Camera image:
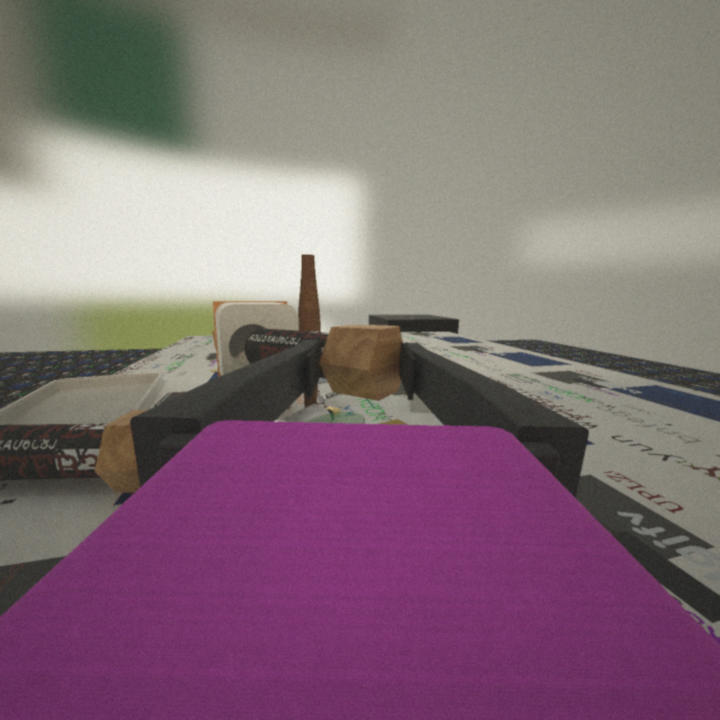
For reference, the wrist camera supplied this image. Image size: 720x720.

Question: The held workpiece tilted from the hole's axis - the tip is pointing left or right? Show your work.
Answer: Tip at [261, 348]
50 mm back along its center line: [310, 353]
If it were straight, that would be at [276, 360]
The difference has a component of 37.1 px right
At about 1.51 px/mm, that's 37.1 / 1.51 = 24.6 mm
Its back end leans asin(24.6 / 50) = 29° that way, so its tip points left
=> left
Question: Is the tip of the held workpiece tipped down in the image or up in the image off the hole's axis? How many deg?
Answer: 1° down
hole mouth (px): [252, 346]
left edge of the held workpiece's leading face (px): [244, 351]
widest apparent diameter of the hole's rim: 47 px
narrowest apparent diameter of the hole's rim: 44 px
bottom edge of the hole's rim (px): [254, 368]
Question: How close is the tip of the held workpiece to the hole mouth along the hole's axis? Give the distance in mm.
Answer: Unclear when looking along the axis: about 0 to 19 mm. A side view would settle it.
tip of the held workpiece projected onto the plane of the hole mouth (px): [259, 346]
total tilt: 29°
